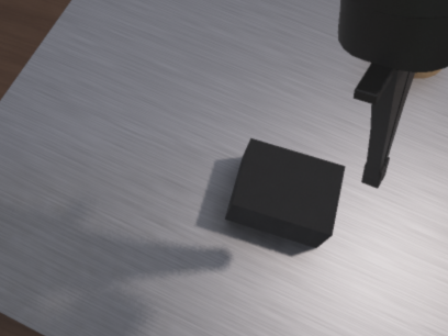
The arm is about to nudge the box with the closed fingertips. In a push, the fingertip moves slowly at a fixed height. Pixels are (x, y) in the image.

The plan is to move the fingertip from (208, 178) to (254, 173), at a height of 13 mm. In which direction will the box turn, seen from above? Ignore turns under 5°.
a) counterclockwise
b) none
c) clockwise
c
